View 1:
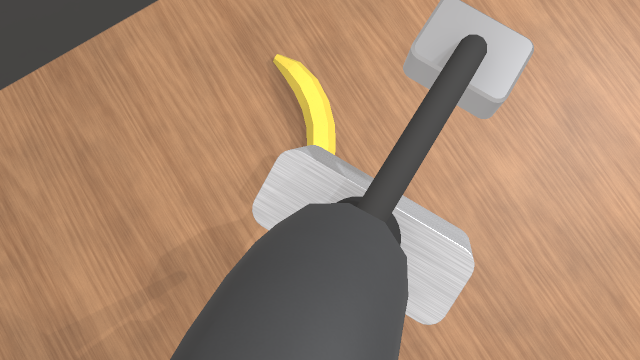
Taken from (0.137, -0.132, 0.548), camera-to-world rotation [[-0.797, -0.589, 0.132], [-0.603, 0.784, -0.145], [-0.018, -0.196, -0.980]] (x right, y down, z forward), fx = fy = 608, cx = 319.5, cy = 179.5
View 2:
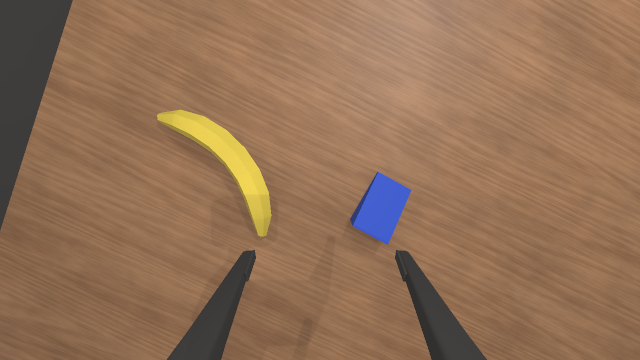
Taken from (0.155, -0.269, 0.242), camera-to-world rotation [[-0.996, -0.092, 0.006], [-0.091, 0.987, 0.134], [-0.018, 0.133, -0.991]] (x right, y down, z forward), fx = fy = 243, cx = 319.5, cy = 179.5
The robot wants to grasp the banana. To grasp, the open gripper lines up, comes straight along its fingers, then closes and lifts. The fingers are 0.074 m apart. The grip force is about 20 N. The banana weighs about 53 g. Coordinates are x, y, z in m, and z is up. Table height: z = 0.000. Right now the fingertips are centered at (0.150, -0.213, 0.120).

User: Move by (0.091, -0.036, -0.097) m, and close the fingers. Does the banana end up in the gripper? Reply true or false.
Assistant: false

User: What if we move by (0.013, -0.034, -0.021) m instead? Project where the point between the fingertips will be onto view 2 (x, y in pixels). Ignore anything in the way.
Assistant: (308, 182)

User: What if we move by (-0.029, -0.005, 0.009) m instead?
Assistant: (385, 256)

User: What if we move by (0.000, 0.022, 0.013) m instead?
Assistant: (320, 308)

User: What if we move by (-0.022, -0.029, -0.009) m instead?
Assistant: (368, 200)

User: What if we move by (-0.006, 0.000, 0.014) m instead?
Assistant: (338, 268)

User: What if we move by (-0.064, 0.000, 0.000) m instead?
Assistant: (446, 265)

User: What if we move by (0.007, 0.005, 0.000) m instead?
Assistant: (310, 260)

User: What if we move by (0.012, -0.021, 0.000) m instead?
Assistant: (306, 212)
